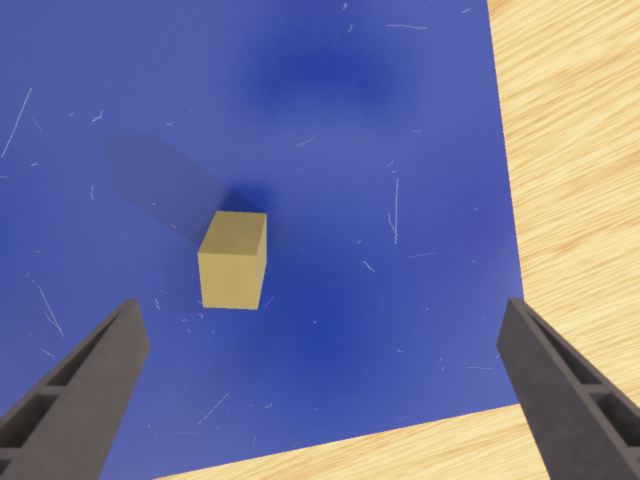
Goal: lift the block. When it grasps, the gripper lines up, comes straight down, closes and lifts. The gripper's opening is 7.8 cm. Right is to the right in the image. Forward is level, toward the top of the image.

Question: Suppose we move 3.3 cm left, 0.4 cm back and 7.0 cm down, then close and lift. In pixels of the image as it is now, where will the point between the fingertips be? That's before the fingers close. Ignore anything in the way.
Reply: (230, 199)

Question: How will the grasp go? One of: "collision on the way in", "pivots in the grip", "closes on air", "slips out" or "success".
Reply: closes on air
